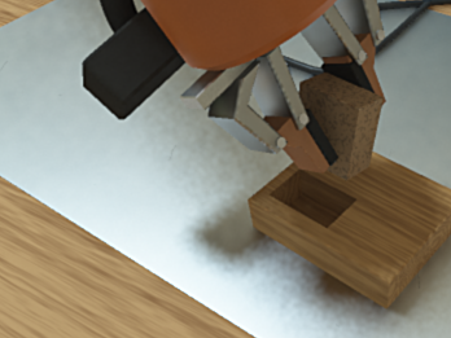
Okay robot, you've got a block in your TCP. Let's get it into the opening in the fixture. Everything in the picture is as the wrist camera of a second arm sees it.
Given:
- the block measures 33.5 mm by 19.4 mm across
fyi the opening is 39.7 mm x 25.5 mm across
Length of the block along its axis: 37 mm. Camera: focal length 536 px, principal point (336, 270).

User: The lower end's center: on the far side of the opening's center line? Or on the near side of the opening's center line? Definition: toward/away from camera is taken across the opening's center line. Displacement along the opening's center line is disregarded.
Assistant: Far side
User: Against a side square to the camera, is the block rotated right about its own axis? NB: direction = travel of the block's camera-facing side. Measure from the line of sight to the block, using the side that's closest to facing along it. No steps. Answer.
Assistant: No
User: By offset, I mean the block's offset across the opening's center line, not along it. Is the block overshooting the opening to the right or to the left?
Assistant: right
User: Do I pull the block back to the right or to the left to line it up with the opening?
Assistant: left
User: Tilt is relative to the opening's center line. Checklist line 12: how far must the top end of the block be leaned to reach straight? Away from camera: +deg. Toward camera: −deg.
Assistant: -10°
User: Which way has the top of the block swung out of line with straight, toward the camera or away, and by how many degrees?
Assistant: Away from the camera, 10°
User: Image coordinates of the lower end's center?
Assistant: (331, 159)
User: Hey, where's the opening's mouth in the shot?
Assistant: (312, 197)
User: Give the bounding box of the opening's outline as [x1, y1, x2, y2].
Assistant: [268, 168, 357, 228]
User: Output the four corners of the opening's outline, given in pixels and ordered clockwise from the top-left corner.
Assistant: (268, 194), (299, 168), (357, 199), (327, 228)
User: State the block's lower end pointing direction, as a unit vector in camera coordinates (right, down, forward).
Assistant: [-0.14, 0.73, 0.67]
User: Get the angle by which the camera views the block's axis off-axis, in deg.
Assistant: 60°
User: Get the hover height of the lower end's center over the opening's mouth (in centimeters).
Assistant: 2.21 cm
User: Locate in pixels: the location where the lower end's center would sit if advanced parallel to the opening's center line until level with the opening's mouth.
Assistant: (332, 191)
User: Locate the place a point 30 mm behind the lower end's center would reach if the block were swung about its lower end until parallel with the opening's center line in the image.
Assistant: (329, 109)
